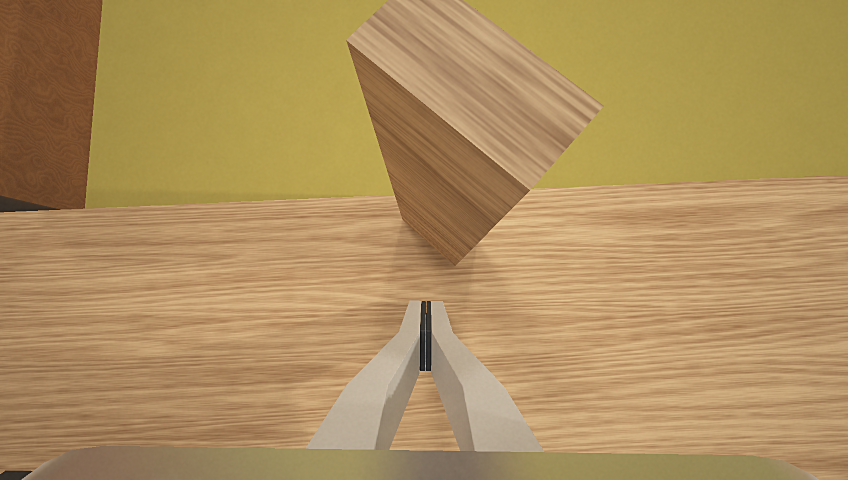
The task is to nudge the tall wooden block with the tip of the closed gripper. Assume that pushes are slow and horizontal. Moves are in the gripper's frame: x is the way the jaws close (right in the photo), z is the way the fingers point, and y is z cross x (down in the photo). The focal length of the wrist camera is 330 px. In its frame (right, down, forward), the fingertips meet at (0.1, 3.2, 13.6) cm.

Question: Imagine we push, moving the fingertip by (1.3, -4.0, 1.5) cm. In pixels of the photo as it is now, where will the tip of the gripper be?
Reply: (455, 217)

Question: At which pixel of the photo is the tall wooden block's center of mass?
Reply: (447, 194)

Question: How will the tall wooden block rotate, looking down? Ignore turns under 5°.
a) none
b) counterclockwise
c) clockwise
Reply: b

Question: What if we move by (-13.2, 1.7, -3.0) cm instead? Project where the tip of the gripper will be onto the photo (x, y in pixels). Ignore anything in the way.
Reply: (31, 398)

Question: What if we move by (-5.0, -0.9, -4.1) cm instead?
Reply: (250, 346)
